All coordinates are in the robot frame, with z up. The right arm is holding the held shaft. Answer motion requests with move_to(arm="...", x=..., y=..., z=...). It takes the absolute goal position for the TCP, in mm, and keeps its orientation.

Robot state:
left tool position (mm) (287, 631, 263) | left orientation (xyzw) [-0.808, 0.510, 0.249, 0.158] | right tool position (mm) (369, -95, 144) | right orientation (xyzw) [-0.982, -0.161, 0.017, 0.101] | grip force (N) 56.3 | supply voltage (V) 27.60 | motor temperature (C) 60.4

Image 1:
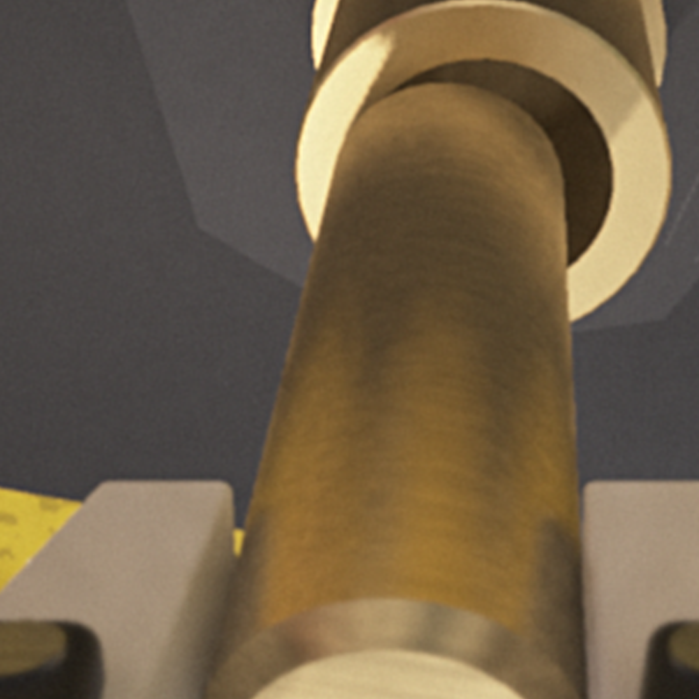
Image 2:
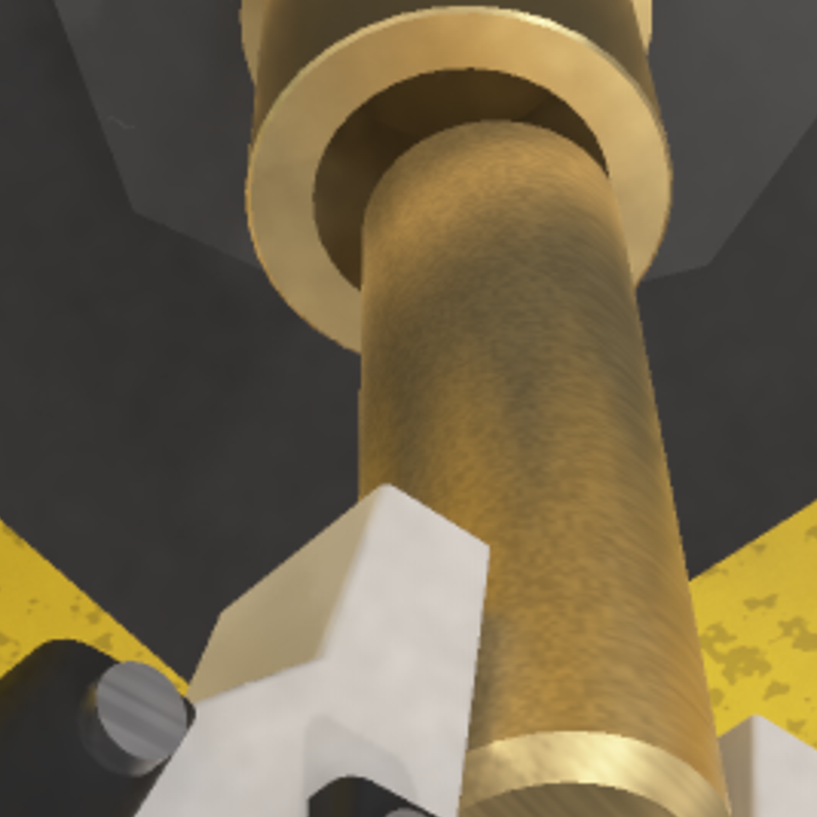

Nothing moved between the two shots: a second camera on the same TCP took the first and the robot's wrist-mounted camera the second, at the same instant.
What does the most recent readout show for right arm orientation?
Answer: [-0.982, -0.161, 0.017, 0.101]

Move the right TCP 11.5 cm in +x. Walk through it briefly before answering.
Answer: Now at (369, -95, 144)
Move by (115, 0, 0)
x: 369 + 115 = 484
y: -95 + 0 = -95
z: 144 + 0 = 144
Answer: move_to(arm="right", x=484, y=-95, z=144)
